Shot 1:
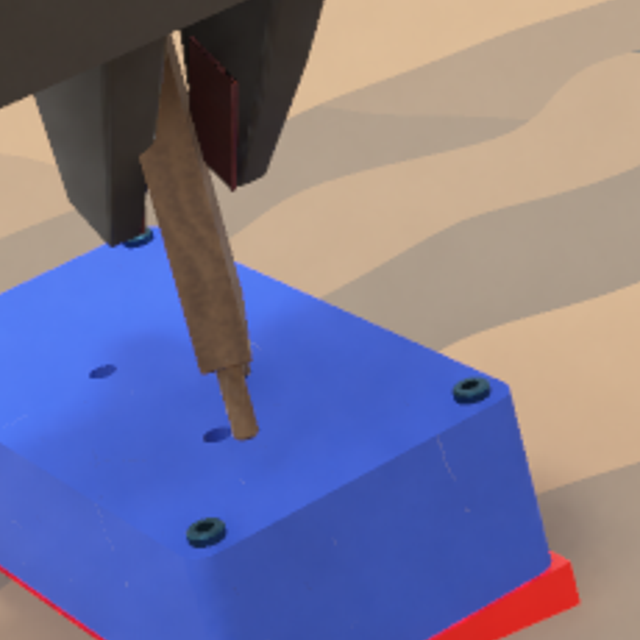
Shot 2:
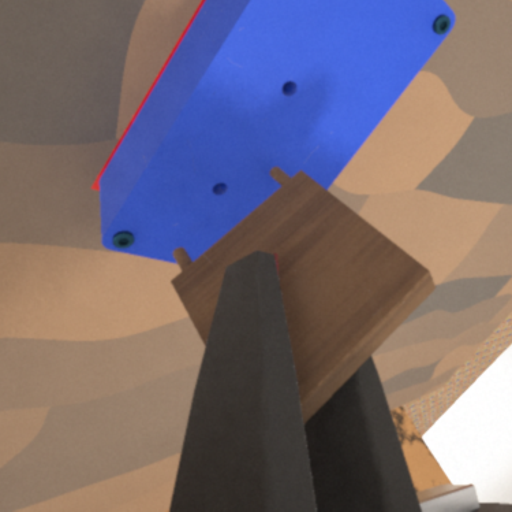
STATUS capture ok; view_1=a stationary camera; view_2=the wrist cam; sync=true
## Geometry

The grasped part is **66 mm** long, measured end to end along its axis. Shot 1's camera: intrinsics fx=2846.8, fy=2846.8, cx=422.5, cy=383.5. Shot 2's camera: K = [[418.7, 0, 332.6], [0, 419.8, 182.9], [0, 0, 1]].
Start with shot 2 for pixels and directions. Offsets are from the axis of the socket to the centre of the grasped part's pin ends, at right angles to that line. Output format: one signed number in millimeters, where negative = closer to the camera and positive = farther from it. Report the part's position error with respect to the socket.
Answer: 17

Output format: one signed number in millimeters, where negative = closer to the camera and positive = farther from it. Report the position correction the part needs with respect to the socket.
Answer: -17

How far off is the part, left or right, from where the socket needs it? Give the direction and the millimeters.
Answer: 17 mm left

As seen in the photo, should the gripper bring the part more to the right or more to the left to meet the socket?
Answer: It should bring it more to the right.

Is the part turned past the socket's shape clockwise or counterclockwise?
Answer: clockwise

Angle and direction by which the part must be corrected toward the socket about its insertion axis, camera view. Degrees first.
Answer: 27° counterclockwise

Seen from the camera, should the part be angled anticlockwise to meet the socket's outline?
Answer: Yes

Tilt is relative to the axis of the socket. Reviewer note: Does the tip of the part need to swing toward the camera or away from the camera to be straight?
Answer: The tip needs to swing 2° toward the camera.

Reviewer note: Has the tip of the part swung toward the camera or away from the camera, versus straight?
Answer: The tip has swung 2° away from the camera.

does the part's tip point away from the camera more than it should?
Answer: yes

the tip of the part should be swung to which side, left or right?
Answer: right

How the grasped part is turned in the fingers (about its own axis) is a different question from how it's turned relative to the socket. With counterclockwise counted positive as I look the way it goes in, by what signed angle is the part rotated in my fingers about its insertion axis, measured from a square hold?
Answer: -26°

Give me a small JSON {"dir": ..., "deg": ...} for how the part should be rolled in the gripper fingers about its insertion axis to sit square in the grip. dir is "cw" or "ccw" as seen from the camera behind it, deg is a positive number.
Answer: {"dir": "ccw", "deg": 26}
